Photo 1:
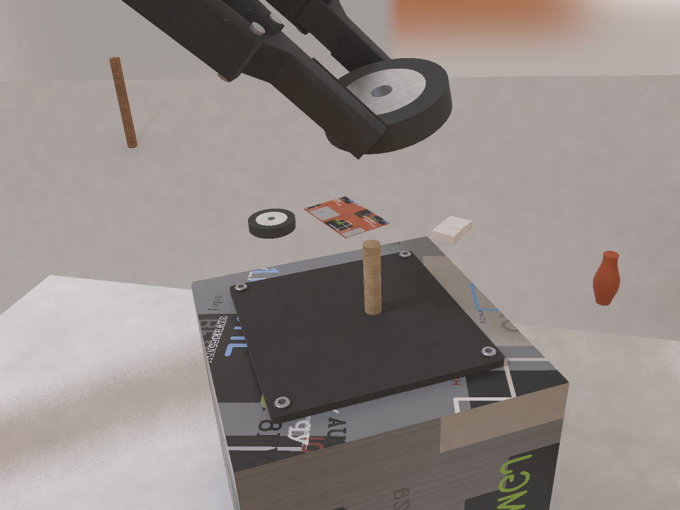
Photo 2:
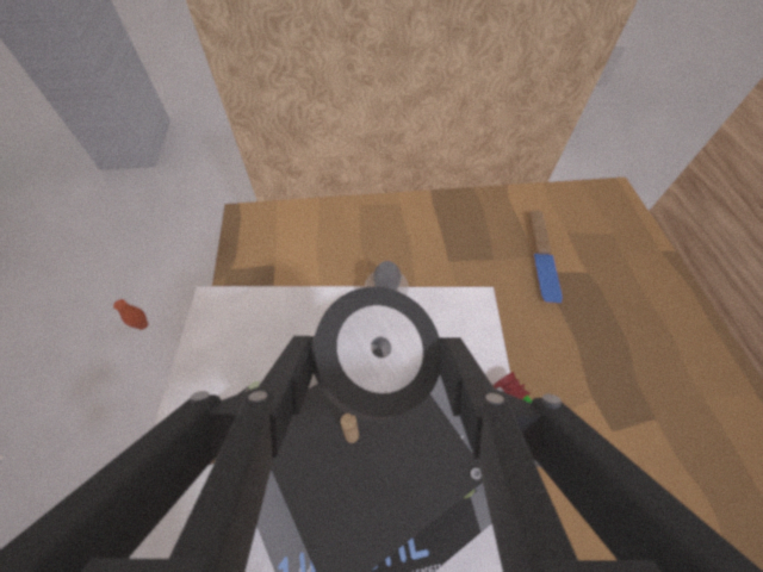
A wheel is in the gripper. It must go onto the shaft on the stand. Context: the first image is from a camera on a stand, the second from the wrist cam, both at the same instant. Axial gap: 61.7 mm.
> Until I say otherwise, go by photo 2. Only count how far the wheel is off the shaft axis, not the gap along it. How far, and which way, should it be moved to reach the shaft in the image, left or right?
13 mm left
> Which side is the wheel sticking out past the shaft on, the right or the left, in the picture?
right
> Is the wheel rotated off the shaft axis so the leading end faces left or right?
Left
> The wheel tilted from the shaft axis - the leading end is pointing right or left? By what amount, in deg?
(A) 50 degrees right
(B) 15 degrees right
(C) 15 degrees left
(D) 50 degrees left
C
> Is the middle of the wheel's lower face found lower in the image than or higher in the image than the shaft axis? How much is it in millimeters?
11 mm higher
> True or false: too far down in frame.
False
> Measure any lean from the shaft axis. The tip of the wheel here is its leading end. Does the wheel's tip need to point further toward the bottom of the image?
Yes
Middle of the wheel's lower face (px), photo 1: x=387, y=117
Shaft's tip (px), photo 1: x=371, y=243
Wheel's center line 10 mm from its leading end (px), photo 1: x=382, y=94
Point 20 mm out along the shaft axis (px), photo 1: x=370, y=202
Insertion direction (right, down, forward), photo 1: [0.05, 0.87, 0.48]
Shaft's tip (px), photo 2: x=348, y=421
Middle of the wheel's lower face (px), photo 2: x=373, y=354
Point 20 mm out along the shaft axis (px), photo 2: x=346, y=410
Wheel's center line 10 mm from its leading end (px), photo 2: x=380, y=348
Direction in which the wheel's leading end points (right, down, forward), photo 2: [-0.27, 0.40, 0.88]
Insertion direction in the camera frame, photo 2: [-0.02, 0.54, 0.84]
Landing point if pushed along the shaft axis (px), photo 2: x=373, y=400
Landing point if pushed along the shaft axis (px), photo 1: x=389, y=259
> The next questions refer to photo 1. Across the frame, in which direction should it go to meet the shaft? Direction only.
left
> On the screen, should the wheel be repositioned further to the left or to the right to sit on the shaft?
It should be repositioned further to the left.
